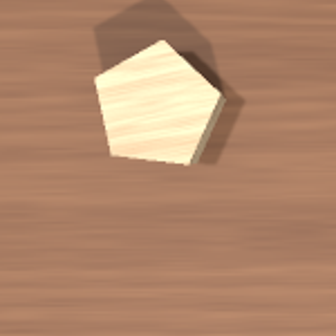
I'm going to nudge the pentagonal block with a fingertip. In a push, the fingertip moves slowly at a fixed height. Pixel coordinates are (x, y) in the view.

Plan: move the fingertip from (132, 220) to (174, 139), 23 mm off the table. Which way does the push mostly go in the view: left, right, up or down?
up

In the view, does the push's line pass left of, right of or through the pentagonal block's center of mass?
Right of it

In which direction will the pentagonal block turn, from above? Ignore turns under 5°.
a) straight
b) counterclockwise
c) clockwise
b
